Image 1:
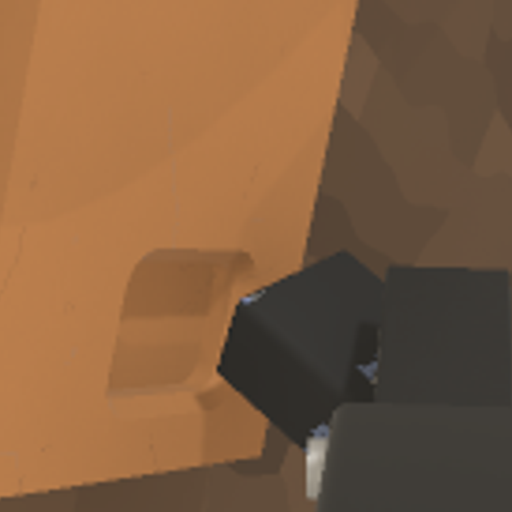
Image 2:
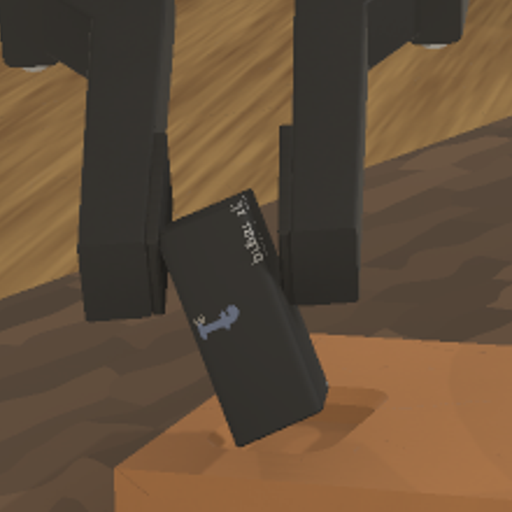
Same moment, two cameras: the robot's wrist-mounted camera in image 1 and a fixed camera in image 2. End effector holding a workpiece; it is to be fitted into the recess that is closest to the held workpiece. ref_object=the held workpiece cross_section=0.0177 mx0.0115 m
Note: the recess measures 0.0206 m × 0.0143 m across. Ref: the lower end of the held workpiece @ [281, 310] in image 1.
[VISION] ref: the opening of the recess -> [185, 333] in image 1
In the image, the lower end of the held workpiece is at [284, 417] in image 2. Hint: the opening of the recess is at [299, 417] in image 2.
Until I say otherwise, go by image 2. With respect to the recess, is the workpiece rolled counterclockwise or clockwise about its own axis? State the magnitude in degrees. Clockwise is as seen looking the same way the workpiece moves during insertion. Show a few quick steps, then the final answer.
Across its tip, its midline runs from [241, 436] to [327, 398]
Matched to the recess, that would run from [247, 431] to [322, 403]
So it's rolled about 24° counterclockwise
So: 24° counterclockwise
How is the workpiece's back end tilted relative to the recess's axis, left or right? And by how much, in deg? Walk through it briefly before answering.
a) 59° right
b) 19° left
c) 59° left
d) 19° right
Tip at [284, 417]
20 mm back along its center line: [227, 269]
If it were straight, that would be at [279, 261]
The difference has a component of 53.1 px left
At about 8.07 px/mm, that's 53.1 / 8.07 = 6.6 mm
Its back end leans asin(6.6 / 20) = 19° that way, so its tip points right
So: b
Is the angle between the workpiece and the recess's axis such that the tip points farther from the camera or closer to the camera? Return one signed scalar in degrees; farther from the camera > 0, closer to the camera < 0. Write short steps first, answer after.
If it were straight, the workpiece would be seen about 71° from end-on
It's seen about 82° from end-on
Its back end leans 82 - 71 = 11° farther from the camera, so its tip points closer to the camera
So: -11
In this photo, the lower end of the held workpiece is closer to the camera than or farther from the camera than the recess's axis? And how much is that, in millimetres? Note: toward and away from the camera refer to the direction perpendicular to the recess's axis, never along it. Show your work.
Image 2: tip at [284, 417], recess at [299, 417]
Image 1: tip at [281, 310], recess at [185, 333]
Let g be the gap along the axis, d the offset away from image 2's camera, and s the offset to the right in image 2
s ≈ -1.9 mm
In image 2 it looks 0.1 mm out along the axis: 0.94 g + 0.33 d = 0.1
In image 1 it looks 9.1 mm out along the axis: 0.85 g - 0.42 d - 0.33 s = 9.1
Solving: g = 4.2 mm, d = -11.7 mm
So: 11.7 mm closer
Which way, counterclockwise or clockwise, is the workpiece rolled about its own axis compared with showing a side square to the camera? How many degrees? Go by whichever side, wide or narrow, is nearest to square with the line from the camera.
7° clockwise
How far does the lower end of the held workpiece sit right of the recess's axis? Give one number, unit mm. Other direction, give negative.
-1.9
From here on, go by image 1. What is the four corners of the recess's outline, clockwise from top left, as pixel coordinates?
[140, 265], [251, 267], [225, 393], [113, 404]
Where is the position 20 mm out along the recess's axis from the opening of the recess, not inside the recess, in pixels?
[346, 386]
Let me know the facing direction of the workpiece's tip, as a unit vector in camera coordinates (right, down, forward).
[-0.72, -0.63, 0.29]
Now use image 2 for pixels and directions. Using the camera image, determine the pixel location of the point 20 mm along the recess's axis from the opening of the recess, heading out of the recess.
[295, 267]
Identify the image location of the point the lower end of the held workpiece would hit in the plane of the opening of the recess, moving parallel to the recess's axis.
[285, 450]
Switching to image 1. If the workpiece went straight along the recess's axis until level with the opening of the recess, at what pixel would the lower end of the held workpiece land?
[249, 300]
